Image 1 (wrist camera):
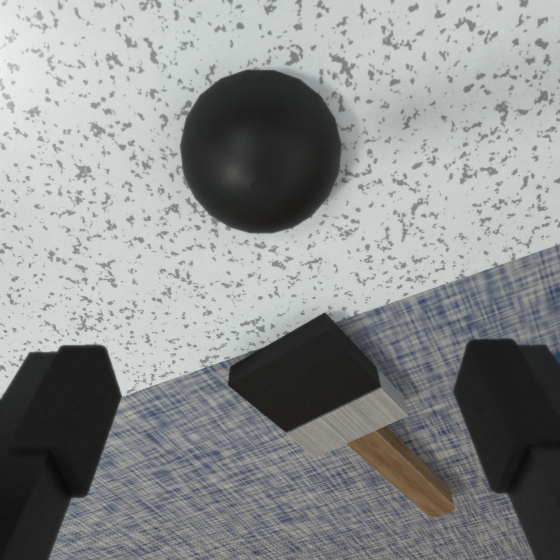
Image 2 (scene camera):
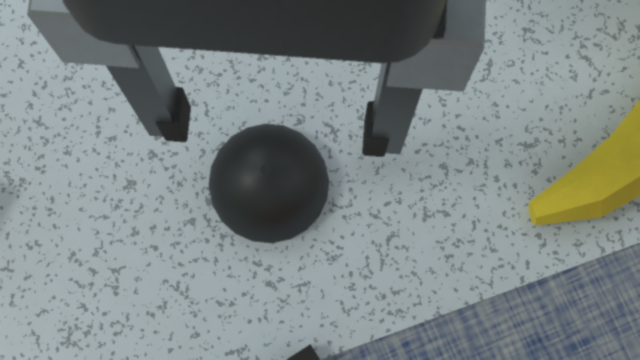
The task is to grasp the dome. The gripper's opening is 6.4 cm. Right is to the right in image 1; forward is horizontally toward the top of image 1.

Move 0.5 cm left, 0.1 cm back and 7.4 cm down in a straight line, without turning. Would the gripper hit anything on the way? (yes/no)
no
